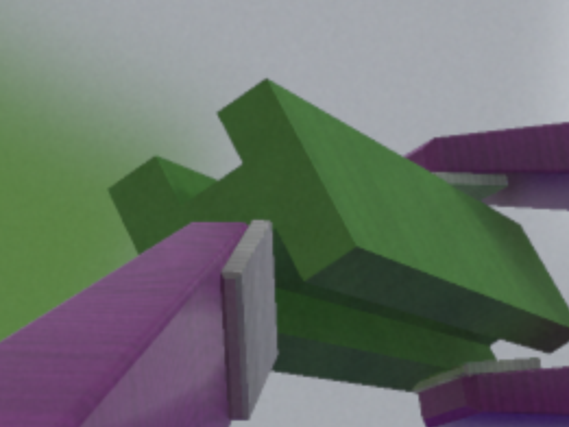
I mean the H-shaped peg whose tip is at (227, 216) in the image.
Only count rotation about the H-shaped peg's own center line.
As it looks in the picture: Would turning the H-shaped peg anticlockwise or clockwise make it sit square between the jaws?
Clockwise

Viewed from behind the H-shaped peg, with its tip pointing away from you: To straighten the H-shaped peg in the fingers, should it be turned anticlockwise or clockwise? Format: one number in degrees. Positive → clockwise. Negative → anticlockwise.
-20

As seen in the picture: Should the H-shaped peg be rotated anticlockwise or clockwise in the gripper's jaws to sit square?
Clockwise

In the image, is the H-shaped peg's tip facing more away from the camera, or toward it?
Toward

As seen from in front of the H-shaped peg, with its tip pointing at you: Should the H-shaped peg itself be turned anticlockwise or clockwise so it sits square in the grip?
Clockwise
